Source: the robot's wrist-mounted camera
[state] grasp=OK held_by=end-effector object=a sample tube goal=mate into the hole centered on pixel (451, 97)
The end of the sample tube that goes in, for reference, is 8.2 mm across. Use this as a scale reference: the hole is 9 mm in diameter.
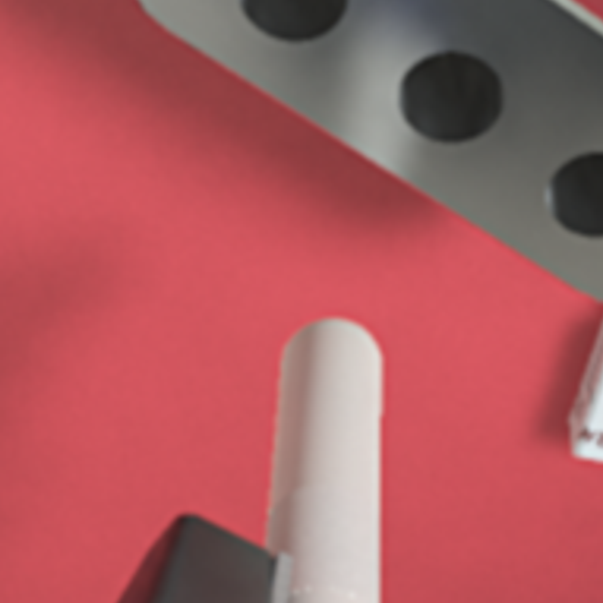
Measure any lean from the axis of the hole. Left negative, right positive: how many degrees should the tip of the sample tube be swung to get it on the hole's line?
3°
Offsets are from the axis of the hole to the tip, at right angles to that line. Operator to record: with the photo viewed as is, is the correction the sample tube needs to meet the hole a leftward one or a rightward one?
Rightward
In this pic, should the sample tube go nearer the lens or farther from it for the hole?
Nearer
